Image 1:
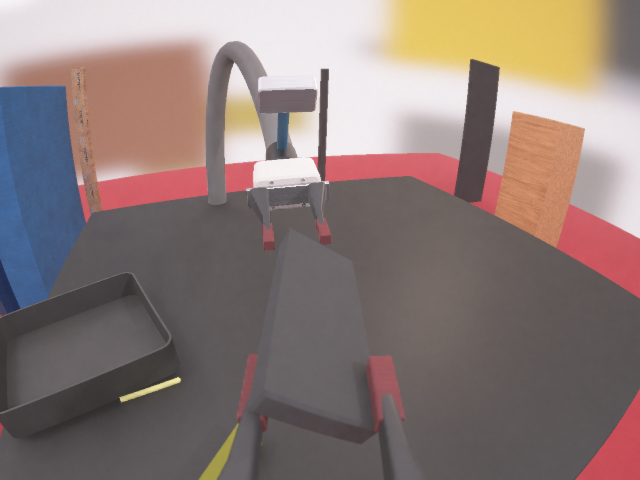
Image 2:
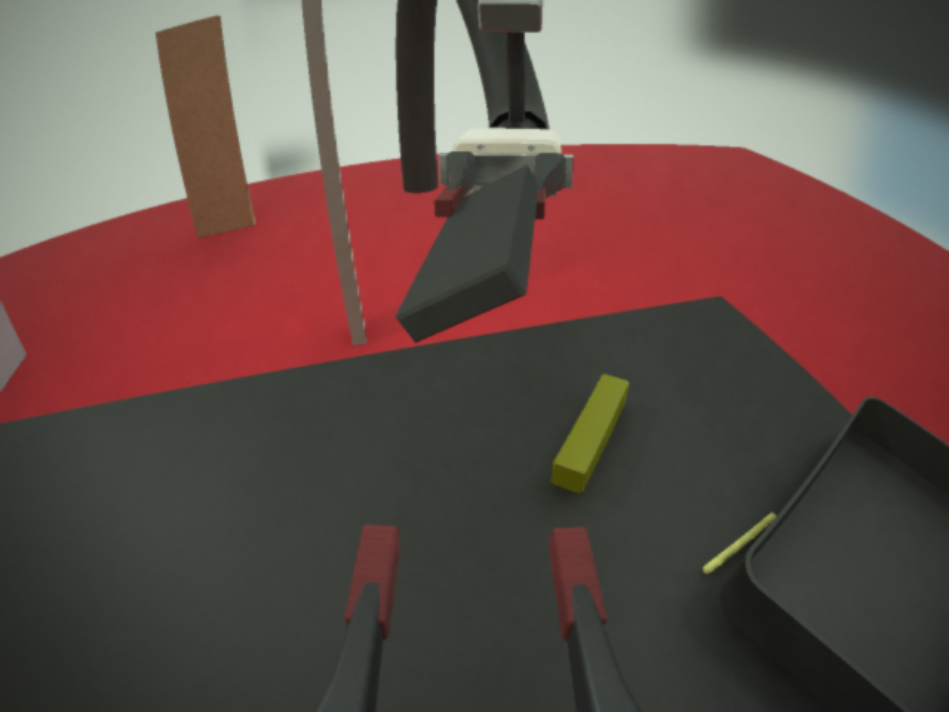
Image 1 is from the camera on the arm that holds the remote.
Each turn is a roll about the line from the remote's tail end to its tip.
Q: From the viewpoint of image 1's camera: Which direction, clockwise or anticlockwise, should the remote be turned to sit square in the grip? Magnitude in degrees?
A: 29° anticlockwise
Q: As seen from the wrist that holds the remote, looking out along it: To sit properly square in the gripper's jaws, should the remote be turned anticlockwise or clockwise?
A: anticlockwise
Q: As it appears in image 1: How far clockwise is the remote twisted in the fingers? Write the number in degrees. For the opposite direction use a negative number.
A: 29
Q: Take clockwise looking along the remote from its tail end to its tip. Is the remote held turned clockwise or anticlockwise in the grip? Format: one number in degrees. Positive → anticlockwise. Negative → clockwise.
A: -29
